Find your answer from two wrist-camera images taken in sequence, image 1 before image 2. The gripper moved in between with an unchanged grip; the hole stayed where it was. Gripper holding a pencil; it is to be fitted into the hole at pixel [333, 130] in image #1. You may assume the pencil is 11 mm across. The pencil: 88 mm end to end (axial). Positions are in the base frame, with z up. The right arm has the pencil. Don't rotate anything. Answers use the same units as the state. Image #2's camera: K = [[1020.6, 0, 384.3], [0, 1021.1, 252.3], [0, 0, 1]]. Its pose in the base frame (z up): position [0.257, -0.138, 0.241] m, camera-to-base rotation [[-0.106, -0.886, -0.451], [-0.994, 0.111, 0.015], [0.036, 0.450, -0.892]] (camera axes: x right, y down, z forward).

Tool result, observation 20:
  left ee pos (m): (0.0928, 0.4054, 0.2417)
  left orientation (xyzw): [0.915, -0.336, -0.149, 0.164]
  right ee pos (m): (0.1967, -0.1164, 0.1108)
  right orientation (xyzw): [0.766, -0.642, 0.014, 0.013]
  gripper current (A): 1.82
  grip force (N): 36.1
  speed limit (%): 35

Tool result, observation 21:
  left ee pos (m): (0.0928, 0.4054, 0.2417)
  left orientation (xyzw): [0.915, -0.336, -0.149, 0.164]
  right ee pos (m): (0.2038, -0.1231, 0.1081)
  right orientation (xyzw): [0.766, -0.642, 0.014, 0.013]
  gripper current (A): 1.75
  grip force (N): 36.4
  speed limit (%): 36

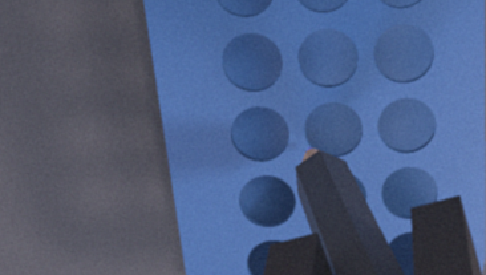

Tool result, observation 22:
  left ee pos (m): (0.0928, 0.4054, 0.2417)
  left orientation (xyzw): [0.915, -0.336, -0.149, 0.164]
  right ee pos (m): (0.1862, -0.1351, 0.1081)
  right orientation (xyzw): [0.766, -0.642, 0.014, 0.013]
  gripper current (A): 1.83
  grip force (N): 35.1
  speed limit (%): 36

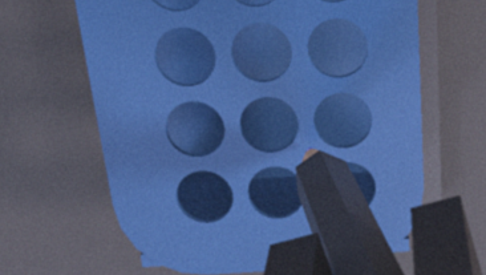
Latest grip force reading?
35.1 N
